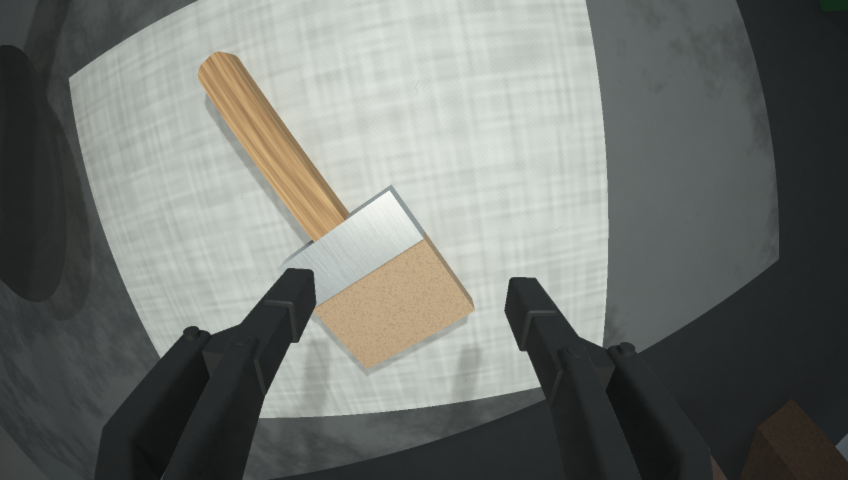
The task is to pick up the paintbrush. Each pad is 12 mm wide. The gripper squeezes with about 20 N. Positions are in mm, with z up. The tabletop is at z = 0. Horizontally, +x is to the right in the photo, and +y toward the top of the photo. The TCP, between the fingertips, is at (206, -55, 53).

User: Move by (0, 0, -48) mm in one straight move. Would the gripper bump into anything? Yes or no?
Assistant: Yes

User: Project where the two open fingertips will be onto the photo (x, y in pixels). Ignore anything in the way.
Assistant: (341, 240) and (484, 245)
